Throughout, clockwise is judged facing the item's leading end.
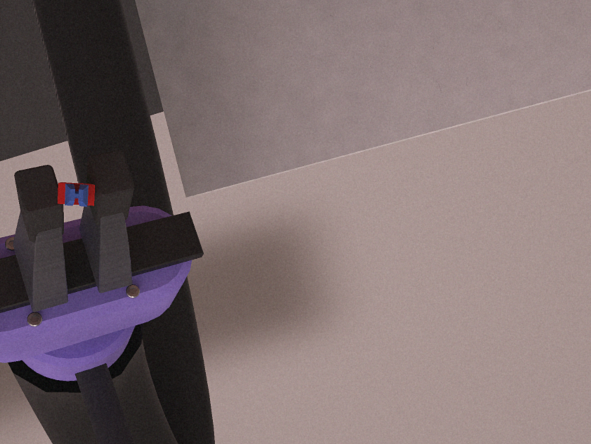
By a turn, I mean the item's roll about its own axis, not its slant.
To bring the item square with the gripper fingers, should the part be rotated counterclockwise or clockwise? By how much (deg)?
Counterclockwise, 17°
